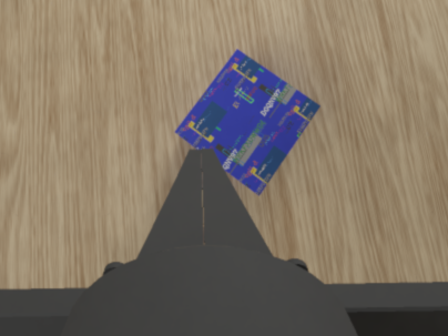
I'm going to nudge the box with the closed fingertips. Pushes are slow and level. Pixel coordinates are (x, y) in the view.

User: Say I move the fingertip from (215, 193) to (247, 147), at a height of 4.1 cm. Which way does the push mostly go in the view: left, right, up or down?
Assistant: up

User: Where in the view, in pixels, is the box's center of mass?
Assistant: (241, 123)

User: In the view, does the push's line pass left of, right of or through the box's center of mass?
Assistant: Right of it

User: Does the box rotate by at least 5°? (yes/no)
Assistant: yes
